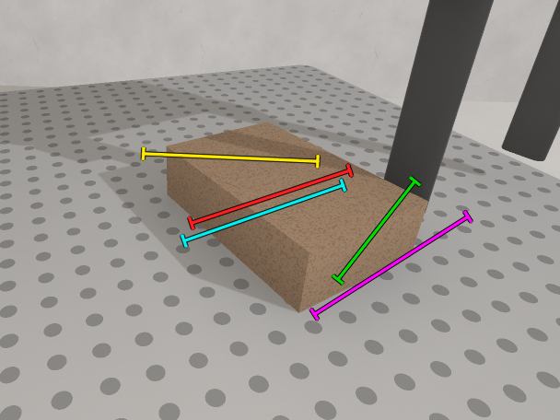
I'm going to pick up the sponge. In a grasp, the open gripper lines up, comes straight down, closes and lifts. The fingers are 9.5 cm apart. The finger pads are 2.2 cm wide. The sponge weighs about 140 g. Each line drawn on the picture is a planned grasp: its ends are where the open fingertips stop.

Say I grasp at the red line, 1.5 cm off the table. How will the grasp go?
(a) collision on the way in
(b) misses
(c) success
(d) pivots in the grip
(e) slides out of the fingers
c
